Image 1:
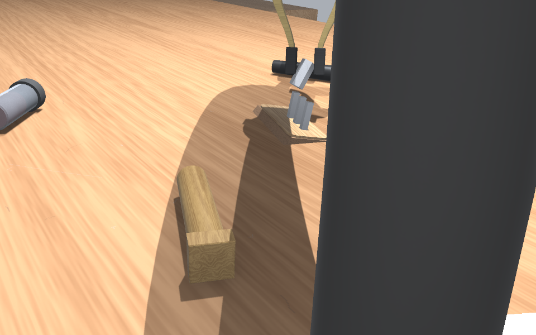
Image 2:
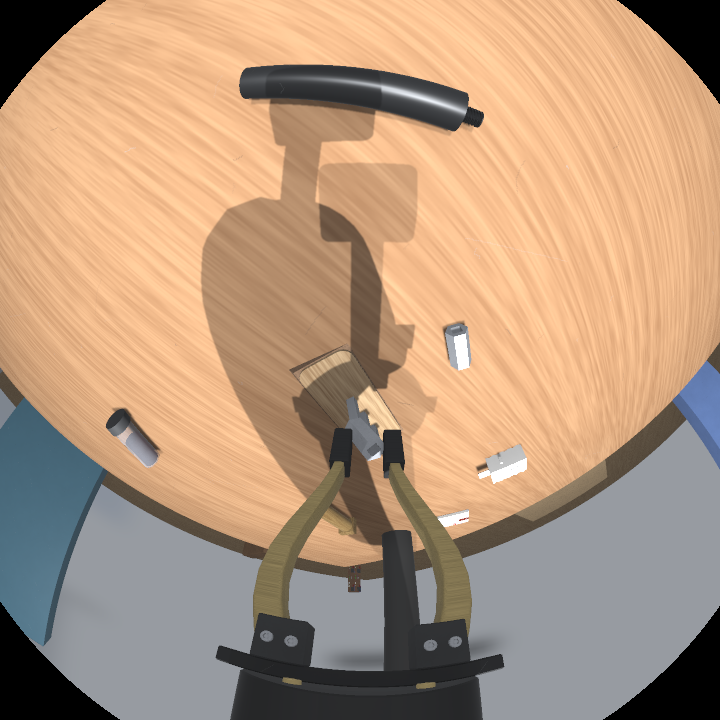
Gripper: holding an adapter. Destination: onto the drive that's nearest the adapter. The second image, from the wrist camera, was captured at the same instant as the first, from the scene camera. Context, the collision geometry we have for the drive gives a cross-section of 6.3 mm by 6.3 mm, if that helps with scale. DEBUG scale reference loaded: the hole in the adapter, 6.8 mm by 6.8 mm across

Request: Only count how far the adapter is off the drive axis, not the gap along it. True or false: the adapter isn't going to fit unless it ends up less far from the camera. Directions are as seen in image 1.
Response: True

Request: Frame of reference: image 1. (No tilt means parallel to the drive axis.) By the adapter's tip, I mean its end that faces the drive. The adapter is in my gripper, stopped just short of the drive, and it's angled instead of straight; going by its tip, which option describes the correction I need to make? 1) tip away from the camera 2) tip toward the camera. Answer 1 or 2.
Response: 1

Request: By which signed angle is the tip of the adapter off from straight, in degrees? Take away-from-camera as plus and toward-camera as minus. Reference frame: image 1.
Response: -15°

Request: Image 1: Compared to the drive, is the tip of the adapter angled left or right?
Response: Left.

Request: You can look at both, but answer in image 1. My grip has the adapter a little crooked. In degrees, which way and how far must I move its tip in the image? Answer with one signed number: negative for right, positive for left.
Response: -16°

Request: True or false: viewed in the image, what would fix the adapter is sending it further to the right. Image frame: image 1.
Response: True
